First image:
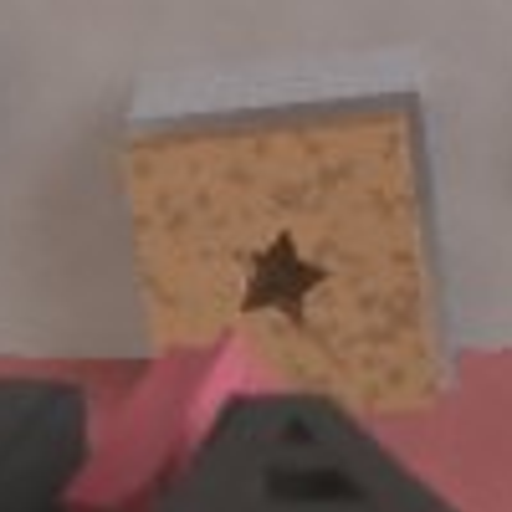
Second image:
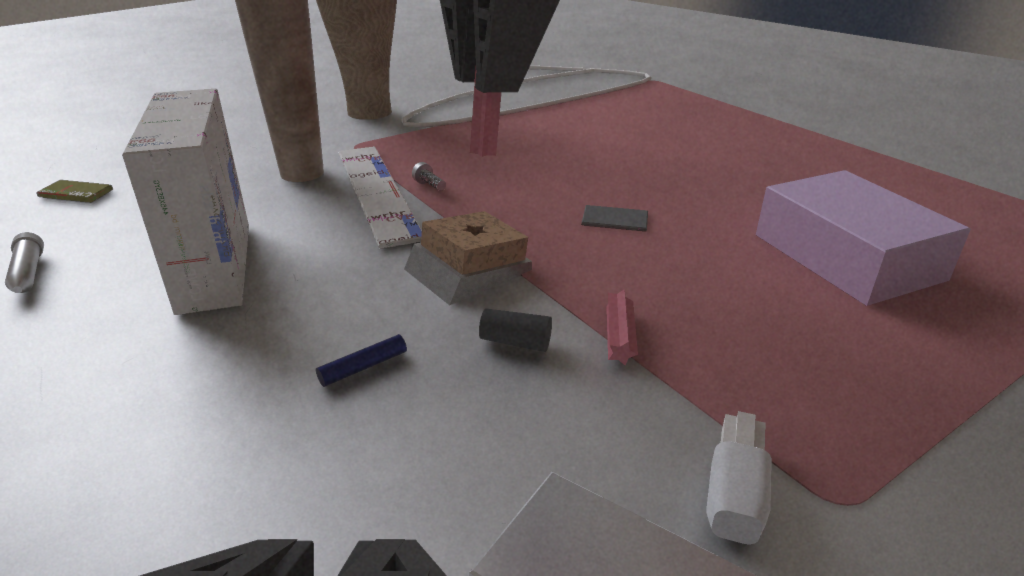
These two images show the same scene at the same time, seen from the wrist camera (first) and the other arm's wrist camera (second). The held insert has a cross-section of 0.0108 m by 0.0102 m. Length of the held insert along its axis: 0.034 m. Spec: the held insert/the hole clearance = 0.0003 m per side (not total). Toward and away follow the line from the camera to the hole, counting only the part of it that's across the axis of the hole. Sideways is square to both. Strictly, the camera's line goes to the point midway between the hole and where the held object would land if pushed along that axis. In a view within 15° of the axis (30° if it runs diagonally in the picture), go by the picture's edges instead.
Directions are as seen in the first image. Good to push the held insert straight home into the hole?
Not yet. Twist the held insert 7° counterclockwise, as seen from its rear end. Then guide it straight in.
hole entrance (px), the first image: (276, 279)
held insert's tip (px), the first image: (221, 380)
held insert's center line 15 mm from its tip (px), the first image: (189, 442)
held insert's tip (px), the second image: (483, 153)
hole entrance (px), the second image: (475, 229)
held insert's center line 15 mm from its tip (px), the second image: (486, 116)
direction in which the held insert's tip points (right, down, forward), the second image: [-0.10, 0.89, 0.45]
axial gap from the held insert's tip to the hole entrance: 33.8 mm
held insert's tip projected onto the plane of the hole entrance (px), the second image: (475, 229)
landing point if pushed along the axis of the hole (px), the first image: (276, 281)
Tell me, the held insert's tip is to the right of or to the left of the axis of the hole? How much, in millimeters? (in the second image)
right, 0.1 mm
